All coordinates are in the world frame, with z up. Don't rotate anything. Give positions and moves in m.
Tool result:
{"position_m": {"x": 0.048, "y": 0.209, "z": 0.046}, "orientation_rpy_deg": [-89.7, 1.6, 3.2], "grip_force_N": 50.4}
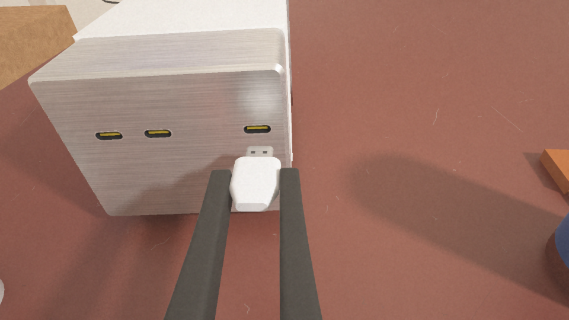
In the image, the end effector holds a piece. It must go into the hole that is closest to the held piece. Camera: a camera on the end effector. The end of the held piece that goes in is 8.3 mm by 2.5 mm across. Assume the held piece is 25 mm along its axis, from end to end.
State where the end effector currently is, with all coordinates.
{"x": 0.048, "y": 0.209, "z": 0.046}
